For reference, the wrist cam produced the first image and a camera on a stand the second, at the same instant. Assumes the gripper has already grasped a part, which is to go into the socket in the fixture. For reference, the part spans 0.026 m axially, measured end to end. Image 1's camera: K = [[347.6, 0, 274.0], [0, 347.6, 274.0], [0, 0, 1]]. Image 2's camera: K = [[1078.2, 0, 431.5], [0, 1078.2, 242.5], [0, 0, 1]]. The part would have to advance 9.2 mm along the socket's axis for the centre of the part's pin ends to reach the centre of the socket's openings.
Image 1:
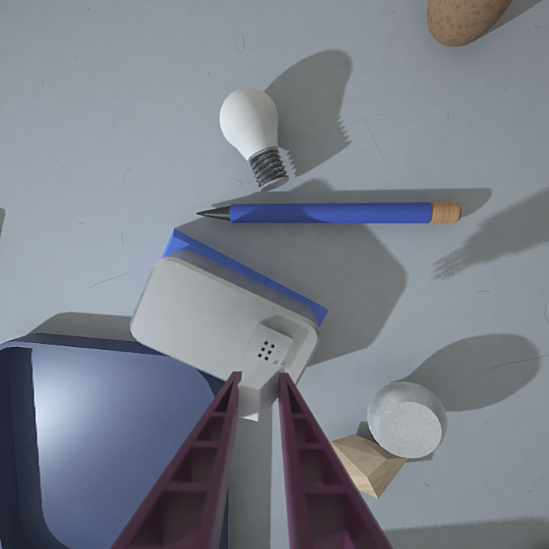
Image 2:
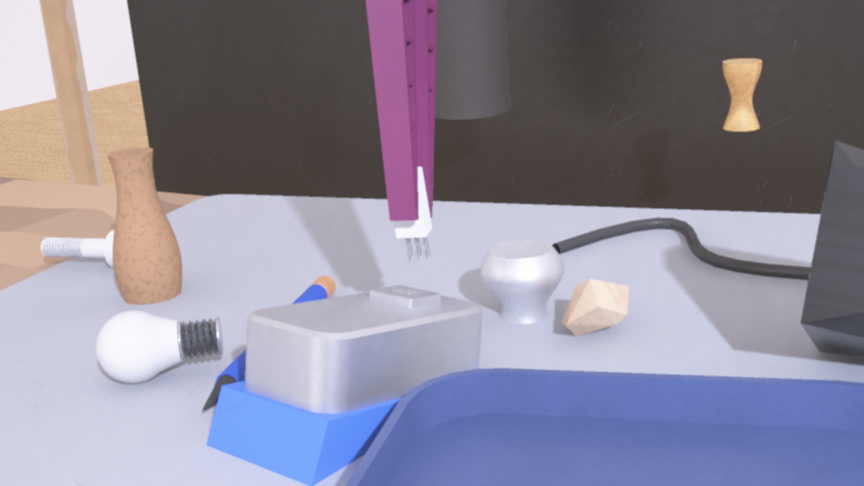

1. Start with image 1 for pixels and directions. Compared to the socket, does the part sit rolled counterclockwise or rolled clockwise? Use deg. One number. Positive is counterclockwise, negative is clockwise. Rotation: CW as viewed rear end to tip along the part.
23.3
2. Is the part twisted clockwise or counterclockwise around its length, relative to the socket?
Counterclockwise
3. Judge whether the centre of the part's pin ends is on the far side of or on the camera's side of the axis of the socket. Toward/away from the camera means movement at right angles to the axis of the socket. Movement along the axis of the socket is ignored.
Far side
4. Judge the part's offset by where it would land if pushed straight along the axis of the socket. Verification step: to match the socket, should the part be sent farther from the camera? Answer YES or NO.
NO
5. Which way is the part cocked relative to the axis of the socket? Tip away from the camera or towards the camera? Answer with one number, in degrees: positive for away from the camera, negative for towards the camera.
7.2
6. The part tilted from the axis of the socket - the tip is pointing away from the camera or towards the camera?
Away
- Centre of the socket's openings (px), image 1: (266, 351)
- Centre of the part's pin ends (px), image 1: (280, 369)
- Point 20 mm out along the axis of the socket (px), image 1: (263, 380)
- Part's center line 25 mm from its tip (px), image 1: (249, 401)
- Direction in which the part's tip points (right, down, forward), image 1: [0.32, -0.06, 0.95]
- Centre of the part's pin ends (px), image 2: (418, 257)
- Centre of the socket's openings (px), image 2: (405, 291)
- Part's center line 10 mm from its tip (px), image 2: (413, 225)
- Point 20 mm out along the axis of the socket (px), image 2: (408, 220)
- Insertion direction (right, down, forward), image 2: [-0.06, 0.99, 0.14]
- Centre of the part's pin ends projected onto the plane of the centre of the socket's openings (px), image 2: (416, 289)
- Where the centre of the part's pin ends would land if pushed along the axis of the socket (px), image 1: (280, 357)
